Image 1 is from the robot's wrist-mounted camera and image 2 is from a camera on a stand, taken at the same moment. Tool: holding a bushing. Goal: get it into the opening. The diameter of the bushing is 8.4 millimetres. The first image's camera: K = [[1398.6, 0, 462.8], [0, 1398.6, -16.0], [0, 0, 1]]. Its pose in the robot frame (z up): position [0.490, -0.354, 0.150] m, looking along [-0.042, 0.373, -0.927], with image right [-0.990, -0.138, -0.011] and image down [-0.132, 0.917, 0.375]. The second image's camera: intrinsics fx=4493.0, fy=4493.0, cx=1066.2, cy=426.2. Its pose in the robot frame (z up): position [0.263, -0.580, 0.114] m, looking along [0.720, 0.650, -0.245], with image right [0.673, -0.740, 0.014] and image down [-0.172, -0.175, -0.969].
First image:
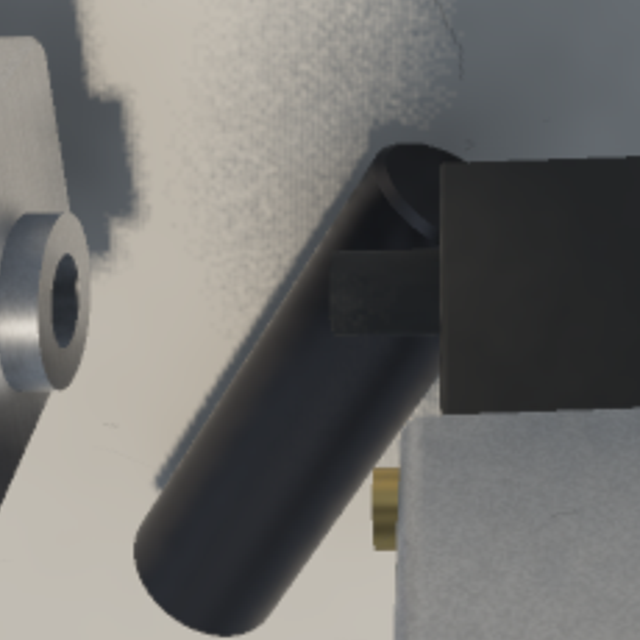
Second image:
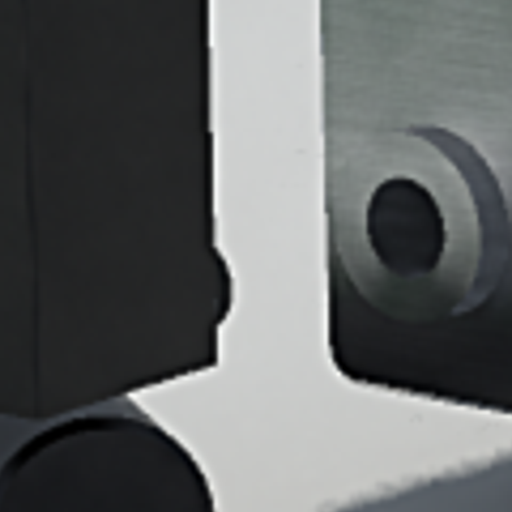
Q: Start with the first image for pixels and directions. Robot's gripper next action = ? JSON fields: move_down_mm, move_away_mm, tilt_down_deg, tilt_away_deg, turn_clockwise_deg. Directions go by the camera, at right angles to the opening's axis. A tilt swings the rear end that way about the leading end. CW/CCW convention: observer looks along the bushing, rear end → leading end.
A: {"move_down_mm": 0.2, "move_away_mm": -0.3, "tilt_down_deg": 0, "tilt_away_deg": 0, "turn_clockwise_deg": 0}
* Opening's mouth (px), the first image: [65, 300]
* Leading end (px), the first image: [334, 293]
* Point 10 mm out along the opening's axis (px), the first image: [163, 298]
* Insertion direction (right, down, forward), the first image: [-1.00, 0.02, 0.02]
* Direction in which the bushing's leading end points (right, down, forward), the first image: [-1.00, 0.02, 0.02]
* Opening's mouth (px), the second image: [405, 228]
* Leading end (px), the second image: [196, 283]
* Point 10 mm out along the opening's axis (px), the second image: [331, 246]
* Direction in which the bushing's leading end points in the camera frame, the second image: [0.54, -0.20, 0.82]
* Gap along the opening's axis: 27.3 mm
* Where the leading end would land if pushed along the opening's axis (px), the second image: [405, 231]
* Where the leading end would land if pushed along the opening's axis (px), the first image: [66, 298]
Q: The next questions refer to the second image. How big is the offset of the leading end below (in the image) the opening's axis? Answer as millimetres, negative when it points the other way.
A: 0.3
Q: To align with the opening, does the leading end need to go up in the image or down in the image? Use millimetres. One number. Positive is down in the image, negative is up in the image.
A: -0.3
